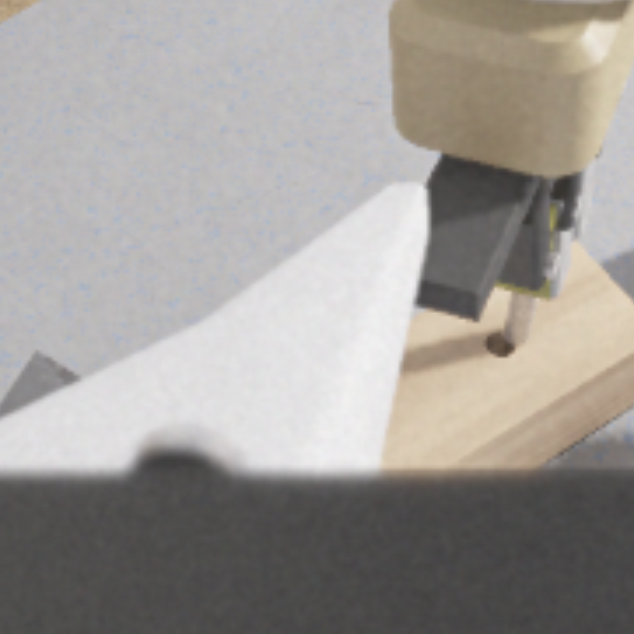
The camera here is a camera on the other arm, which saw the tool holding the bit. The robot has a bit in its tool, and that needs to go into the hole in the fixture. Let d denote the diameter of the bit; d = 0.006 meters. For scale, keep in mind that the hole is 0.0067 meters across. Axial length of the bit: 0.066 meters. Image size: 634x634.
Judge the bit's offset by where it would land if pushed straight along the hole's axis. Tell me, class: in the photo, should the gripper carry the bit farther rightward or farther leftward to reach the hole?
It should carry it farther leftward.
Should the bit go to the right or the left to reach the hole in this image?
The left
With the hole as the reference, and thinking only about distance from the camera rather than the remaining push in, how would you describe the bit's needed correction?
Closer to the camera
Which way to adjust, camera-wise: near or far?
Near.
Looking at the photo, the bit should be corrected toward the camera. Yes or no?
Yes
